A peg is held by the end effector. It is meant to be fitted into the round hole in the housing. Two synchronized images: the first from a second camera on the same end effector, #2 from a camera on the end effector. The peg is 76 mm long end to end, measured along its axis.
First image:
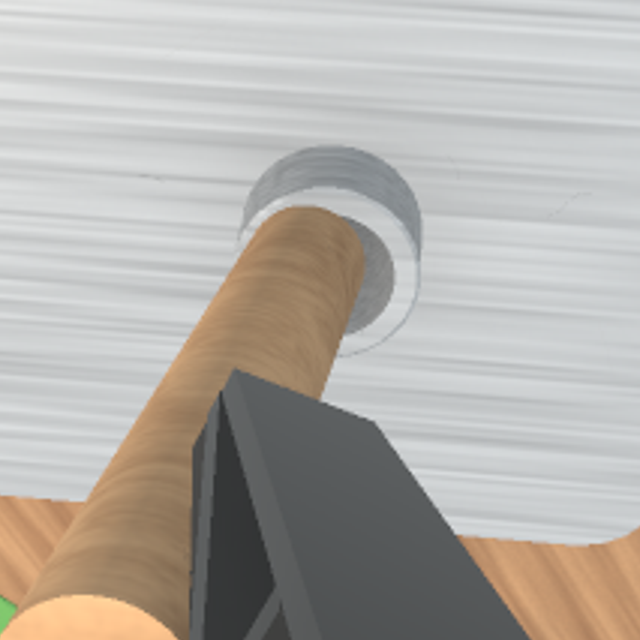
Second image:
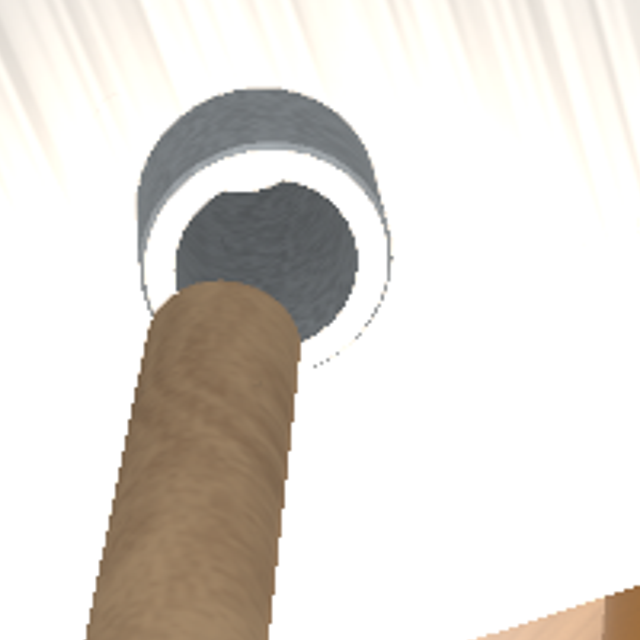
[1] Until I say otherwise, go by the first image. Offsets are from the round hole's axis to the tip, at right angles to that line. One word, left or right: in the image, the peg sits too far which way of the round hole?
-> left
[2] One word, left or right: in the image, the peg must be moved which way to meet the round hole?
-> right
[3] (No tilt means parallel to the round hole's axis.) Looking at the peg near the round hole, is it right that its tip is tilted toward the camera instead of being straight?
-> No
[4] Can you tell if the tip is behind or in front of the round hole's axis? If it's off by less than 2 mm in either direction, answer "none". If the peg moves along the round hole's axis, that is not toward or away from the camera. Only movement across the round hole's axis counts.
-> in front
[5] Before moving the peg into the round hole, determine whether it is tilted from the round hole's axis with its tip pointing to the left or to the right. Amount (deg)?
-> right, 5 degrees
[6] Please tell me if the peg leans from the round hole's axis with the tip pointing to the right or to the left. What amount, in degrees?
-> right, 5 degrees
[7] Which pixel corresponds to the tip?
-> (305, 263)
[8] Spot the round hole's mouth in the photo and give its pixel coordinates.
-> (326, 276)
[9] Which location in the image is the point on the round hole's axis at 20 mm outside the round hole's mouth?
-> (312, 386)
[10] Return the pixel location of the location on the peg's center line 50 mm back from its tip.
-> (198, 483)
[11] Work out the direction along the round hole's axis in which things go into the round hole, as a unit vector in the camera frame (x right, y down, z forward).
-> [0.11, -0.45, 0.88]
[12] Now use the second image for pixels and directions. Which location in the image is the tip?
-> (223, 348)
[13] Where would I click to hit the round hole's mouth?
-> (266, 267)
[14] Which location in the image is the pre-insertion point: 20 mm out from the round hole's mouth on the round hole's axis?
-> (287, 409)
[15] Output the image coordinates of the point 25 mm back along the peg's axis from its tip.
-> (184, 596)
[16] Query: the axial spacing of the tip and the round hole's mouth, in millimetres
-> 5.8 mm
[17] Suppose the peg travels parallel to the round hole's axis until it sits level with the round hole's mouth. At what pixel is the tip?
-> (218, 309)
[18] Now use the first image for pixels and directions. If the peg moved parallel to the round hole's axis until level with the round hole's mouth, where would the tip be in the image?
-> (310, 235)
